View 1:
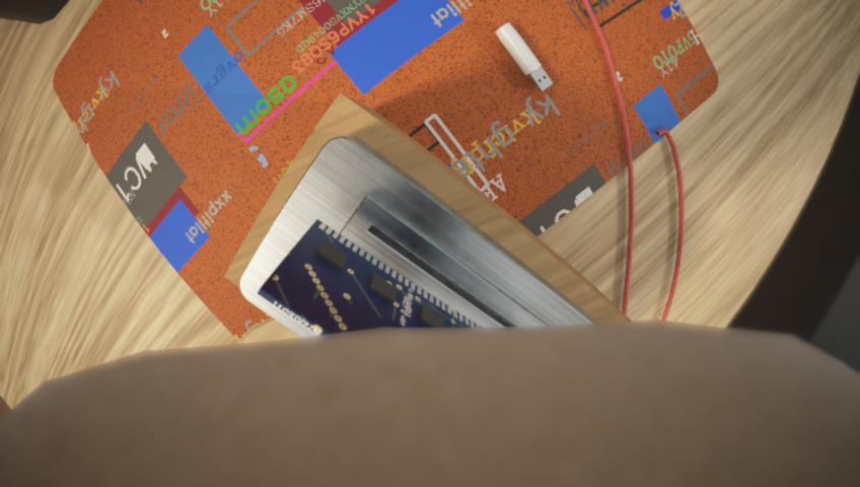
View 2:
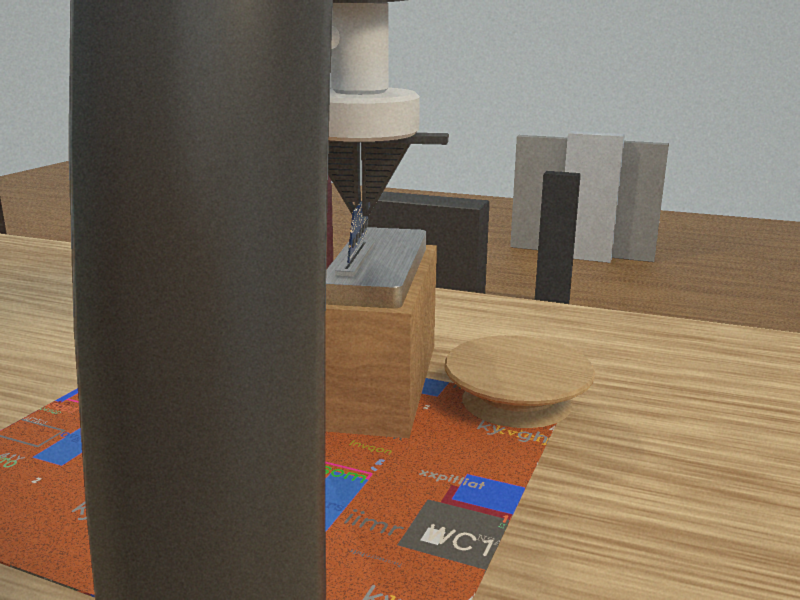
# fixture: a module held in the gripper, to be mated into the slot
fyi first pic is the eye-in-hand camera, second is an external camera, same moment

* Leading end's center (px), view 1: (429, 296)
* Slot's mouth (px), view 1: (470, 299)
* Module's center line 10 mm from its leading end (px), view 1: (428, 316)
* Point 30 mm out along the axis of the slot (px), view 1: (488, 353)
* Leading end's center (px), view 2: (356, 249)
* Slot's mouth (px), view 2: (355, 254)
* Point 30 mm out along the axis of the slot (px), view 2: (355, 216)
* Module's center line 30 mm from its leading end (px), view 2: (361, 210)
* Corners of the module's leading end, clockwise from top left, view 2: (363, 237), (365, 237), (349, 262), (347, 262)
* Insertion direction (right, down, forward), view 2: [-0.01, 0.94, 0.34]
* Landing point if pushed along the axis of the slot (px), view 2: (357, 259)
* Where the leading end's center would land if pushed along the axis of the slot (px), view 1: (428, 284)
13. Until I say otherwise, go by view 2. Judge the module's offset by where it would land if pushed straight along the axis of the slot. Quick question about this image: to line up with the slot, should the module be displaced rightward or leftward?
It should be displaced leftward.
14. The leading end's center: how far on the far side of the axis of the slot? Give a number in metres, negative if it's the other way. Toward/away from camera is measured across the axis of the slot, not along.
-0.0136
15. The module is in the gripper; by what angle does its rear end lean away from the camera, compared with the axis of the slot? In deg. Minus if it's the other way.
-0.8
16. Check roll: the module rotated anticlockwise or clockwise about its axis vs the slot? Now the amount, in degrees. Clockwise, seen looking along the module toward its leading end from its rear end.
Anticlockwise, 1.3°
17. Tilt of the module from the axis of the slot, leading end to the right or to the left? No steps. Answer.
Left
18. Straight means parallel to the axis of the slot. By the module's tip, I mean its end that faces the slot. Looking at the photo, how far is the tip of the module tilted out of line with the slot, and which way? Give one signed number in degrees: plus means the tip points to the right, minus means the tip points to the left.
-6.7°
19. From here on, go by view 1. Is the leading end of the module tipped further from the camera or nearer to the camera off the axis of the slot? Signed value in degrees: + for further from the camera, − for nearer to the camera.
-4.7
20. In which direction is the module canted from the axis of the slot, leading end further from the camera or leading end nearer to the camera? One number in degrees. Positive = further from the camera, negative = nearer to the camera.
-4.7
